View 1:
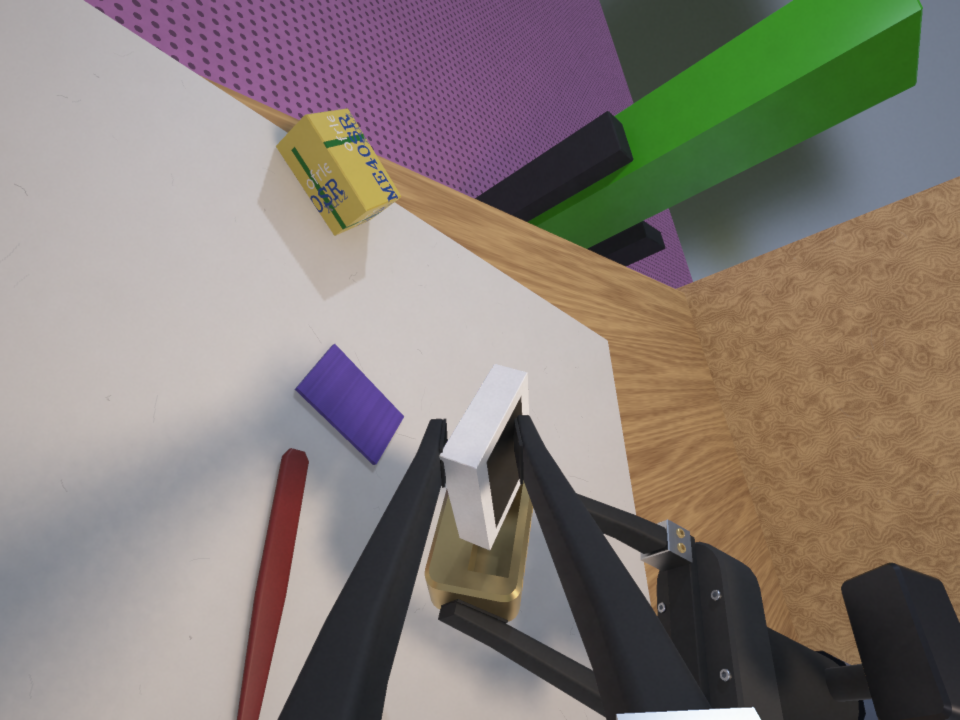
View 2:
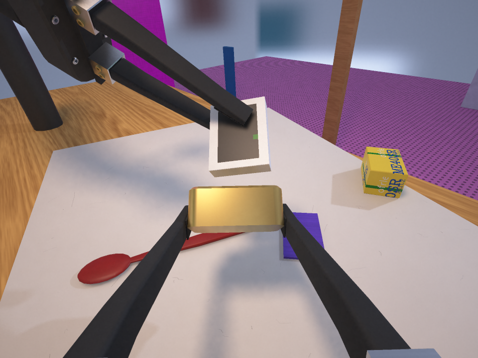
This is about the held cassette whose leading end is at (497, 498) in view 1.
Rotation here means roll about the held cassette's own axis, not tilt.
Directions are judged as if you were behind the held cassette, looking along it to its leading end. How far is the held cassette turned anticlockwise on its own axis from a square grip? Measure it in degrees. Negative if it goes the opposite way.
-27.0
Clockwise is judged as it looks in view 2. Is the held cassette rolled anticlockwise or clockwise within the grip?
anticlockwise
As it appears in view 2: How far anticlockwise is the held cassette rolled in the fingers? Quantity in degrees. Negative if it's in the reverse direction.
27.0
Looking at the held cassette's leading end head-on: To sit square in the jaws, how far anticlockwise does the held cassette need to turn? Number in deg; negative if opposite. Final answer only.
-27.0
